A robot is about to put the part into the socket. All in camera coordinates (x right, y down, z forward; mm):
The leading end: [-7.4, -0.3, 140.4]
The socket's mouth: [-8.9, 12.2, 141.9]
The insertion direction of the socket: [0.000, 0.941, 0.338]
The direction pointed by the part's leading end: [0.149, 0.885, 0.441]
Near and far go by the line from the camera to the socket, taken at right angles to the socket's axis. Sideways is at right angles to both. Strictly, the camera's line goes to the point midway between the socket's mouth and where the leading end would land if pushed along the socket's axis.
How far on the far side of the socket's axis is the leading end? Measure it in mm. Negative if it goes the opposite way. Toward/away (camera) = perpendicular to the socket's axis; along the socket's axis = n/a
2.7
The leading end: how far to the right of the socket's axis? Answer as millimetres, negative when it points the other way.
1.7
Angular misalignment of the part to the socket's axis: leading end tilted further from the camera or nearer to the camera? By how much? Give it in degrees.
Further, 6°
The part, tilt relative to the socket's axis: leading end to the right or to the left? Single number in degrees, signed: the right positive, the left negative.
9
